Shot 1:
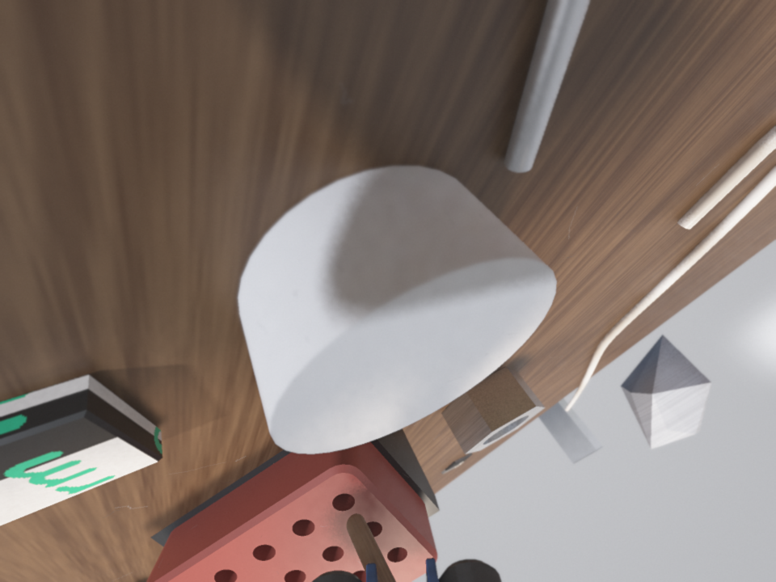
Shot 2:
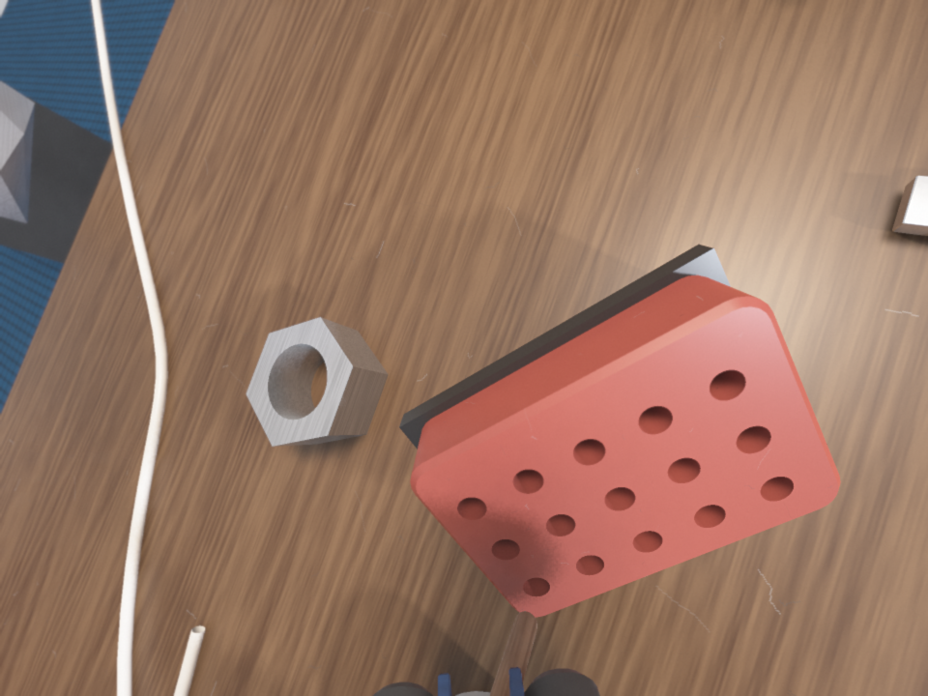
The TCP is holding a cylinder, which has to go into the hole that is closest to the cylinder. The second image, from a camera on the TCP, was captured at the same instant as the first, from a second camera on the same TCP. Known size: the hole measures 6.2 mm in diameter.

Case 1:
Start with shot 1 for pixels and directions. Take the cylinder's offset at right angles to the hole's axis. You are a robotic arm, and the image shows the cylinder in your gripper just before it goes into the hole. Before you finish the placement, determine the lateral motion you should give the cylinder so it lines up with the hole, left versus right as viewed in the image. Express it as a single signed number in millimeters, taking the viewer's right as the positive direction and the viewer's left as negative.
-2.2 mm

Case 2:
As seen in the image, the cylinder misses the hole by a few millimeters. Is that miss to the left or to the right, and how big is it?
To the right, 2.2 mm

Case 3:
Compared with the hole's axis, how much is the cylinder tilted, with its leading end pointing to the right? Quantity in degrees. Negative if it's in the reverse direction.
-22

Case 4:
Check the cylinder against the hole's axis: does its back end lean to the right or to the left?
Right

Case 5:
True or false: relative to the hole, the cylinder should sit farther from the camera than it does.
True

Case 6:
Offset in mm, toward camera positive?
1.3 mm

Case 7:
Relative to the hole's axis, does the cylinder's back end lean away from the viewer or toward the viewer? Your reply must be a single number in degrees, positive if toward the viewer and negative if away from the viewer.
-1
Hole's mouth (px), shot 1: [343, 502]
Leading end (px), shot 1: [352, 517]
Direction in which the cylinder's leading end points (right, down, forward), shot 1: [-0.48, -0.28, 0.83]
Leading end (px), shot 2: [528, 614]
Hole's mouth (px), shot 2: [536, 587]
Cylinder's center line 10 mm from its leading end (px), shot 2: [515, 660]
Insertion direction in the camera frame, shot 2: [0.04, -0.37, 0.93]
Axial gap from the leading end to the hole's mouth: 5.6 mm
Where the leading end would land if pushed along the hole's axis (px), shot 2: [526, 590]
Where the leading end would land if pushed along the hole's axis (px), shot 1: [351, 497]

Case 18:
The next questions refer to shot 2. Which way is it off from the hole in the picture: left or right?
Left
